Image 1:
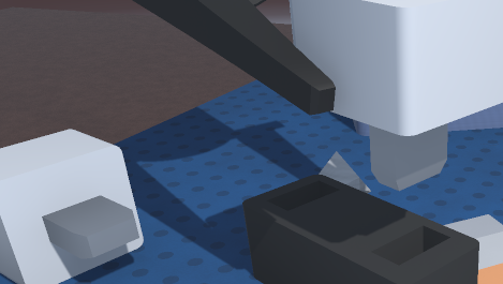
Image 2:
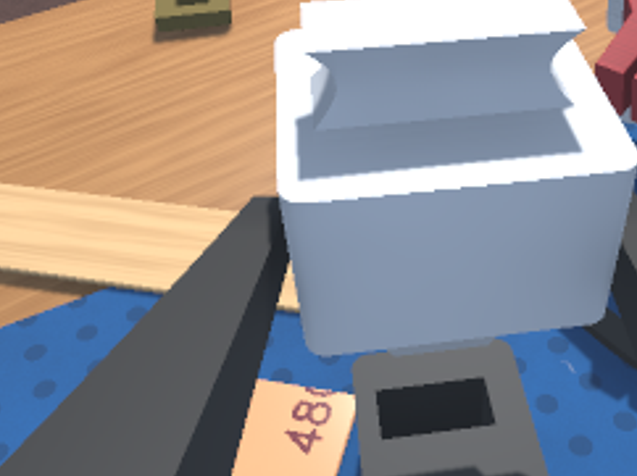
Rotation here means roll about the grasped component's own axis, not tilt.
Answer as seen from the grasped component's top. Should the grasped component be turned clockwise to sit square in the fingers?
Yes
